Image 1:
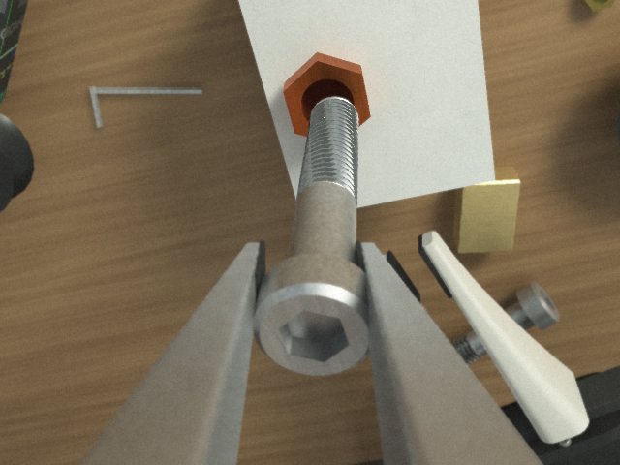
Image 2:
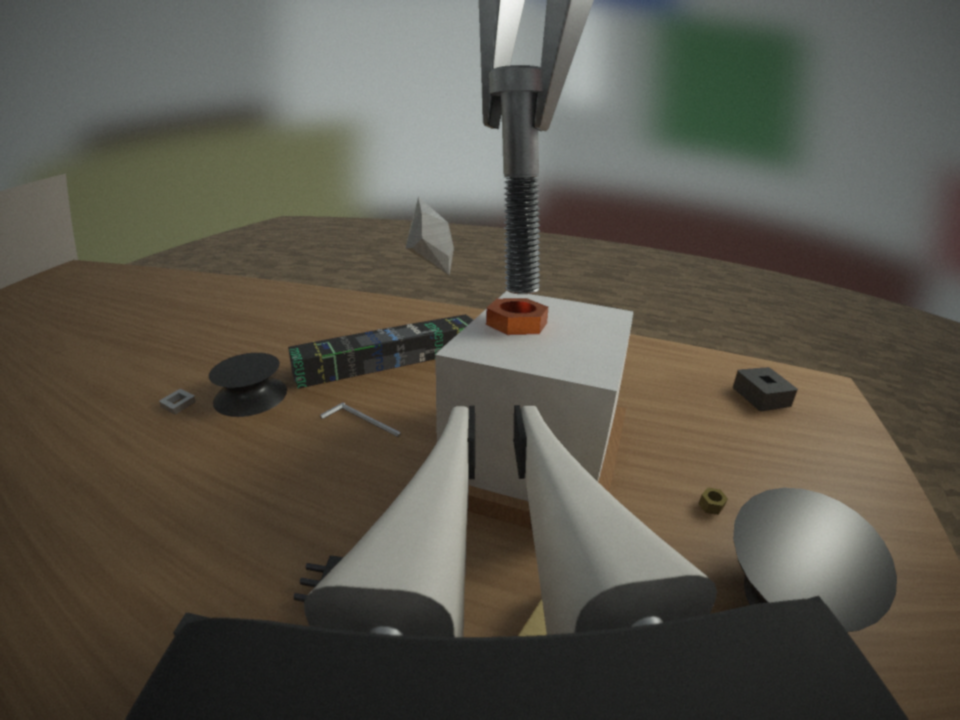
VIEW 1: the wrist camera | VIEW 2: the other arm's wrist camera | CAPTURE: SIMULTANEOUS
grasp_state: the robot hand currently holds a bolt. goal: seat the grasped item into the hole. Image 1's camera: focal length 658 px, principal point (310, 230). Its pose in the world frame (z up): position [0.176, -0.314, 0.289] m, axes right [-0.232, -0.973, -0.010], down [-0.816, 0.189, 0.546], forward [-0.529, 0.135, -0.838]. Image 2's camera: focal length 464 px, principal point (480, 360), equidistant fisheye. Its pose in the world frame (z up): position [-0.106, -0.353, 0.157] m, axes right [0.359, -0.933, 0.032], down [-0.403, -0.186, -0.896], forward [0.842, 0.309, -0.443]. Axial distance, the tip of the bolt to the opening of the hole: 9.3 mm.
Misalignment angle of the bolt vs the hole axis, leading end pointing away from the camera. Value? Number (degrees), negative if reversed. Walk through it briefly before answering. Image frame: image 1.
Leading end at (334, 118)
50 mm back along its center line: (326, 201)
If it were straight, that would be at (338, 197)
The difference has a component of 4.5 px further from the camera
At about 3.36 px/mm, that's 4.5 / 3.36 = 1.3 mm
Its tail end leans asin(1.3 / 50) = 1° that way, so its leading end points nearer to the camera
Answer: -1
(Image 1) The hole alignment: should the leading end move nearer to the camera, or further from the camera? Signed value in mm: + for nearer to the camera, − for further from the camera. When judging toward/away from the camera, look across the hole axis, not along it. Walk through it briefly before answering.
Image 1: leading end at (334, 118), hole at (327, 104)
Image 2: leading end at (522, 289), hole at (518, 307)
Let g be the gap along the axis, d the offset away from image 1's camera, and s the offset to the right in image 1
s ≈ 2.1 mm
In image 1 it looks 4.4 mm out along the axis: 0.38 g + 0.93 d - 0.01 s = 4.4
In image 2 it looks 8.1 mm out along the axis: 0.94 g - 0.3 d - 0.14 s = 8.1
Solving: g = 9.2 mm, d = 1.0 mm
Answer: 1.0
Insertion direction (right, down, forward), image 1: [0.01, -0.55, 0.84]
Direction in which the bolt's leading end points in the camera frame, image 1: [0.07, -0.57, 0.82]
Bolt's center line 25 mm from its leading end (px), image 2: (522, 236)
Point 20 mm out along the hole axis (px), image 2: (520, 266)
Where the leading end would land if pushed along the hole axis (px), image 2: (521, 308)
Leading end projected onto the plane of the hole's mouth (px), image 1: (333, 107)
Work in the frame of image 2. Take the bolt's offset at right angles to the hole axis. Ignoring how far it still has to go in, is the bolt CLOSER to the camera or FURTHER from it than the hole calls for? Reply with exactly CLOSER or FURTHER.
CLOSER
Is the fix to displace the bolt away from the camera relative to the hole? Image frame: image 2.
Yes
